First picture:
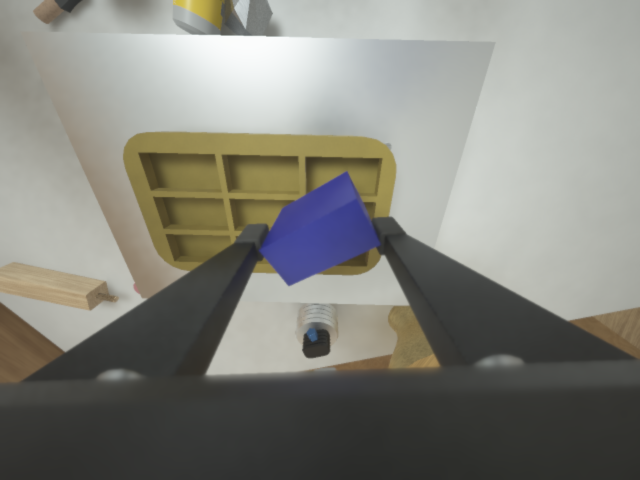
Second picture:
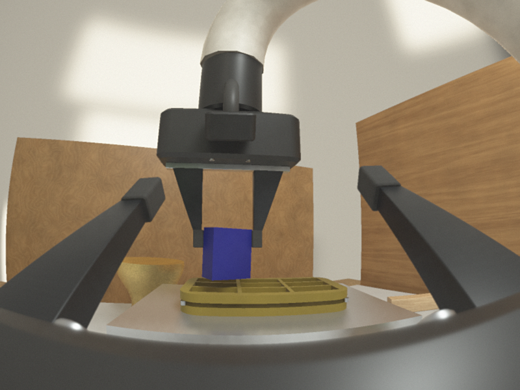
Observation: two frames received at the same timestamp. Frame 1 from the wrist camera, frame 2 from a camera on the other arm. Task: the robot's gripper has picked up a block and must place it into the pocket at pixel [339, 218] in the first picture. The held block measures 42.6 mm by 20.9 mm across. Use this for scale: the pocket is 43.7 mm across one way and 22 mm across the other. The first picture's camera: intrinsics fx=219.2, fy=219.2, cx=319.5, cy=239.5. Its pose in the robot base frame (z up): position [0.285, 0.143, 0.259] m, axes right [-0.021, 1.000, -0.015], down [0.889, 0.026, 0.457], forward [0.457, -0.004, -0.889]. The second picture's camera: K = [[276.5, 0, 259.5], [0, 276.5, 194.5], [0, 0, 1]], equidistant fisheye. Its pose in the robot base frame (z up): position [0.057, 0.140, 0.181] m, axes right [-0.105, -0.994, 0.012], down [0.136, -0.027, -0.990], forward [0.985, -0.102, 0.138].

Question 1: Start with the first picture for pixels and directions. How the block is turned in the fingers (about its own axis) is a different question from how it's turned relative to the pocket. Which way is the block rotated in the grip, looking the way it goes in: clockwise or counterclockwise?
counterclockwise
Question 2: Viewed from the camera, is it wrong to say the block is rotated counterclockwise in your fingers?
No
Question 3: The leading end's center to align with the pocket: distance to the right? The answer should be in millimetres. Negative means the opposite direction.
9.8
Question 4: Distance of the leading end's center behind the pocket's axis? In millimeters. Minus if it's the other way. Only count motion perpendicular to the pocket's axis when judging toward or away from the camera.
-12.3
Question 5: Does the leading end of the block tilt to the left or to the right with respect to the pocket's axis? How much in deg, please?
right, 2°
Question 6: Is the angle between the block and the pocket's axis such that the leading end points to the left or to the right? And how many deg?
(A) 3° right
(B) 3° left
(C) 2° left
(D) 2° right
D
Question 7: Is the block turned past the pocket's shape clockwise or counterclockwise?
counterclockwise
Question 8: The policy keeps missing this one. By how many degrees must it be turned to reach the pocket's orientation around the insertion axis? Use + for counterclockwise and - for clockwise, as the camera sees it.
-32°
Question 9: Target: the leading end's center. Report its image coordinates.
(322, 205)
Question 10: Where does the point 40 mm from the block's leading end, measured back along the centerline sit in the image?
(319, 237)
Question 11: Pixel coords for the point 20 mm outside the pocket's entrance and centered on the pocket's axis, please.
(342, 231)
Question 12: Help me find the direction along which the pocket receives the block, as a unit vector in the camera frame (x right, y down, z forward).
[0.02, -0.46, 0.89]
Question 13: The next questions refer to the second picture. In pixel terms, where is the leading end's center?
(226, 277)
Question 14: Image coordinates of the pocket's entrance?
(215, 284)
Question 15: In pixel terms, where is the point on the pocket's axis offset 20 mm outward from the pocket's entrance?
(215, 265)
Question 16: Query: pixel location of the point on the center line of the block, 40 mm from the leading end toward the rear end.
(227, 237)
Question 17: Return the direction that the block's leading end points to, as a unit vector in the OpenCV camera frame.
[-0.04, 0.99, -0.16]
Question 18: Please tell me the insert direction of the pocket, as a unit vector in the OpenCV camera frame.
[-0.01, 0.99, -0.14]
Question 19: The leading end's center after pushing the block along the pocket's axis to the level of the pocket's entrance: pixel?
(226, 286)
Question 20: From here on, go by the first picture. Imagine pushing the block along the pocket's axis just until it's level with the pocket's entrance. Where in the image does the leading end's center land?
(322, 201)
